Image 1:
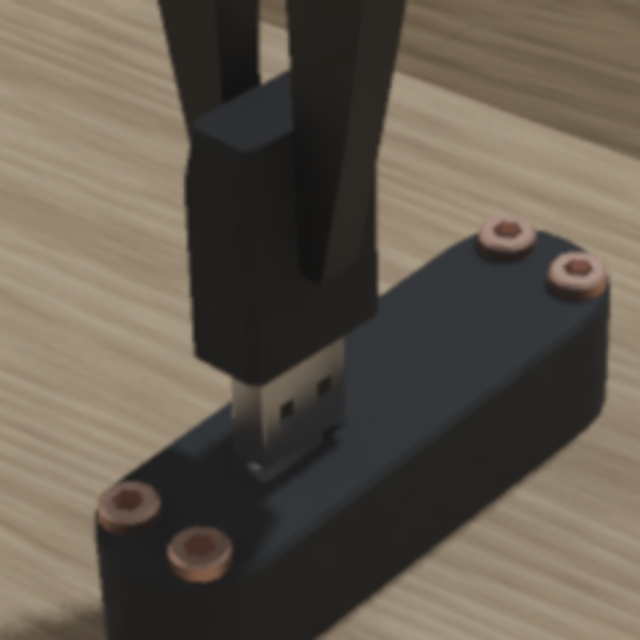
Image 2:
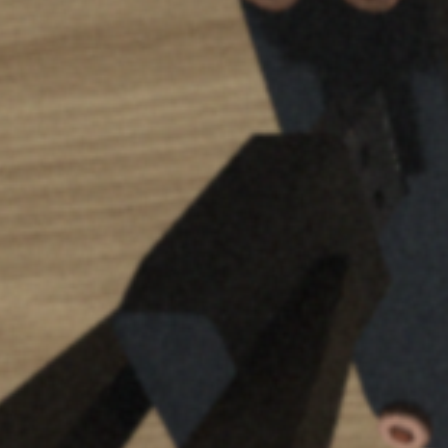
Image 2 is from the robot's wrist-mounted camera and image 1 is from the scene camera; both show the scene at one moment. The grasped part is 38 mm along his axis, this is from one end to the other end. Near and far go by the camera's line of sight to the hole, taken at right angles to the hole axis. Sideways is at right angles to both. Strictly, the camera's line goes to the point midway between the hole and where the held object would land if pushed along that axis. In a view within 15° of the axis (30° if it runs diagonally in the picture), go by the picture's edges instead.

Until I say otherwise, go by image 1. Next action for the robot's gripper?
Tilt the grasped part's tail end 5° towards the camera, pivoting on its tip. Then push it straight in.
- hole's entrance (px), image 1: [290, 441]
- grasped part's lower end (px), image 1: [290, 435]
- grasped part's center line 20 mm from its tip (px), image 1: [284, 267]
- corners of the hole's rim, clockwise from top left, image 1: [229, 461], [315, 400], [350, 421], [265, 483]
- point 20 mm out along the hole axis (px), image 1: [282, 284]
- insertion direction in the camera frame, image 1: [0.02, 0.70, 0.72]
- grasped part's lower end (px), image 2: [371, 147]
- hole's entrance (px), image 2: [374, 144]
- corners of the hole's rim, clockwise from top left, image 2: [335, 89], [383, 90], [410, 196], [365, 194]
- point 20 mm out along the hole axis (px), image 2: [276, 243]
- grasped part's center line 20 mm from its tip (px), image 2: [289, 260]
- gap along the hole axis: 0.7 mm
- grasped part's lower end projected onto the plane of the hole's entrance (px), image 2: [374, 144]
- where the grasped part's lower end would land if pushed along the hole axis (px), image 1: [290, 441]
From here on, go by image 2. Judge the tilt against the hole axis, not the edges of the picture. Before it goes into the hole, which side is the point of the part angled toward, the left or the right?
It's angled toward the left.
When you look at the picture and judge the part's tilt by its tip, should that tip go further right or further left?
The tip should go further right.
